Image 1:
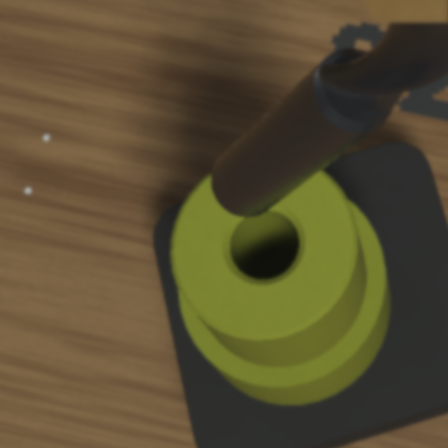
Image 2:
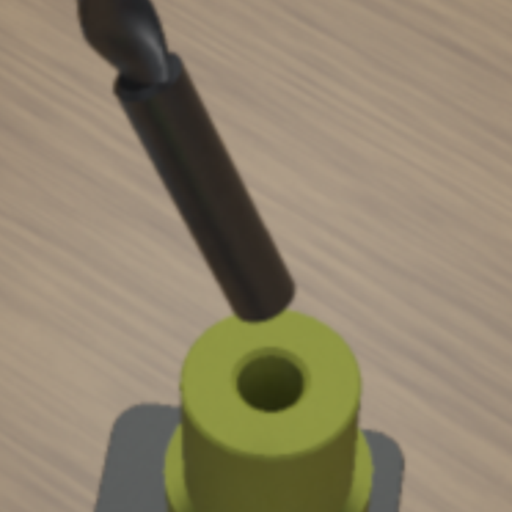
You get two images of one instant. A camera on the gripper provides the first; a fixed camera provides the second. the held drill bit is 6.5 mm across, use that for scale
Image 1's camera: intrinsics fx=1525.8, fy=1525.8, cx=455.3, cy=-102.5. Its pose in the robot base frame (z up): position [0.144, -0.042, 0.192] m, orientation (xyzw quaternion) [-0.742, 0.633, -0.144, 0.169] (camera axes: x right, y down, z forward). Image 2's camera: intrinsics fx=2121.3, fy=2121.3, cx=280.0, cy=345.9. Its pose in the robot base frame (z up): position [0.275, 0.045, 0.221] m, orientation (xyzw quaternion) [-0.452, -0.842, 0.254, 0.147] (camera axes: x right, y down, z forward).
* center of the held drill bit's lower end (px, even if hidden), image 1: (243,183)
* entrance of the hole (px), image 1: (264,243)
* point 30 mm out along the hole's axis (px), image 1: (222,159)
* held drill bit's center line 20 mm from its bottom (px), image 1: (315,122)
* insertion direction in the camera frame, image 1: [0.00, 0.43, 0.90]
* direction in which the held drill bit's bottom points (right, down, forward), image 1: [-0.40, 0.39, 0.83]
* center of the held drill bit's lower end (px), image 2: (266,302)
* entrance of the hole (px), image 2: (270,380)
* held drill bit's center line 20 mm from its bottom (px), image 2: (186,150)
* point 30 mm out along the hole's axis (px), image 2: (275,197)
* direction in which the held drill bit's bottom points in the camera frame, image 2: [0.35, 0.65, 0.67]
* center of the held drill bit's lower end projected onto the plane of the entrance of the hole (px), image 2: (264,393)
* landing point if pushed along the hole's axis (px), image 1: (264,225)
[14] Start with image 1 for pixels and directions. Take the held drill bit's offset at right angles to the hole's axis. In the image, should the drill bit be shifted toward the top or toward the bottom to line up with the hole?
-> Toward the bottom
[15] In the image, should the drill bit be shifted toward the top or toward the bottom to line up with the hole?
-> Toward the bottom
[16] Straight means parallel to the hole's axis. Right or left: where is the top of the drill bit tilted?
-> right
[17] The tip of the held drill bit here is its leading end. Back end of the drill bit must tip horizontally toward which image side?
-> Left
